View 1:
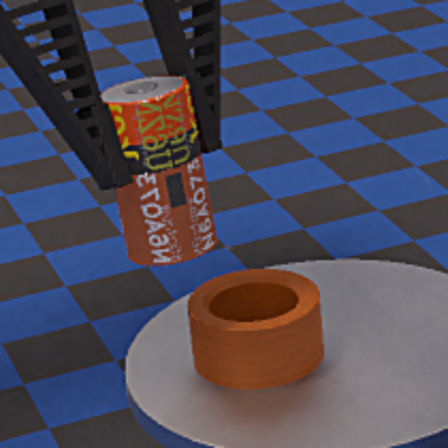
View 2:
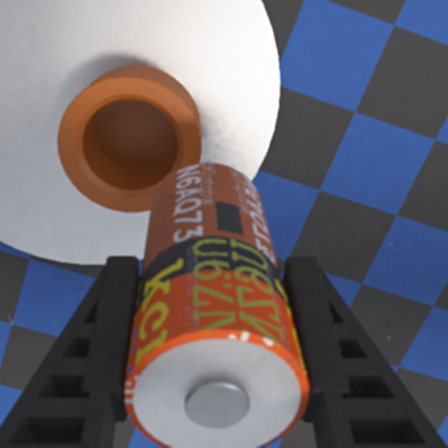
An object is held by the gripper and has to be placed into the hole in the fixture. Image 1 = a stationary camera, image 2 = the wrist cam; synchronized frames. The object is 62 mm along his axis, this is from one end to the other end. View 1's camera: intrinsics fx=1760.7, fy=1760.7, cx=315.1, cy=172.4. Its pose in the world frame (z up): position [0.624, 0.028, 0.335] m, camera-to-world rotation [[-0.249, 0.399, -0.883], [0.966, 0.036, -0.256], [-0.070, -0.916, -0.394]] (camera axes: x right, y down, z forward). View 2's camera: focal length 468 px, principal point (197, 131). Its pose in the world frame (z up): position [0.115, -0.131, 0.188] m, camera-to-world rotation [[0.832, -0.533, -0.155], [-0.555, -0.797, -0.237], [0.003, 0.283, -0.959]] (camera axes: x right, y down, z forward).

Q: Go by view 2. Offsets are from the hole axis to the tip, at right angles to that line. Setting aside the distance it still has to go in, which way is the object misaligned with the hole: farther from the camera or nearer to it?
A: Farther

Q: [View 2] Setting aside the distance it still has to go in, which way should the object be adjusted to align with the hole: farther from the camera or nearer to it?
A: Nearer

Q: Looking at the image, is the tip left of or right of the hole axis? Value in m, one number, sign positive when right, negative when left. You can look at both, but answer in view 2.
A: +0.028

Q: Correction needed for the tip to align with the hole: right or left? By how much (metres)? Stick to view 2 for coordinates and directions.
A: Left, 0.028 m

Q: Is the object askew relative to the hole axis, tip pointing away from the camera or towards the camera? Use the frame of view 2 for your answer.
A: Towards
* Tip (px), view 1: (173, 248)
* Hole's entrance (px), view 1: (253, 297)
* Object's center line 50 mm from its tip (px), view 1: (147, 118)
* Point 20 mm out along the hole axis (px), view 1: (248, 249)
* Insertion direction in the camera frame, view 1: [0.07, 0.92, 0.39]
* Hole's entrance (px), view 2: (129, 147)
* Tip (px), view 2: (206, 211)
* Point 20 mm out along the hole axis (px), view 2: (120, 168)
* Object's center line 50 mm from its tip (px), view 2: (214, 349)
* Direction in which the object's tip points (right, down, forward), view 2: [-0.01, -0.40, 0.92]
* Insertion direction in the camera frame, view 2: [0.00, -0.28, 0.96]
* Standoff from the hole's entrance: 0.027 m
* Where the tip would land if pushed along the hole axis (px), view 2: (204, 177)
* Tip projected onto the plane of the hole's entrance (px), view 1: (180, 313)

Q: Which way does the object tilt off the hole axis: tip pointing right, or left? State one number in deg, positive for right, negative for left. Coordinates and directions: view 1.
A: +5

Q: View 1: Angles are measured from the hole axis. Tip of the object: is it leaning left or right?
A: Right.
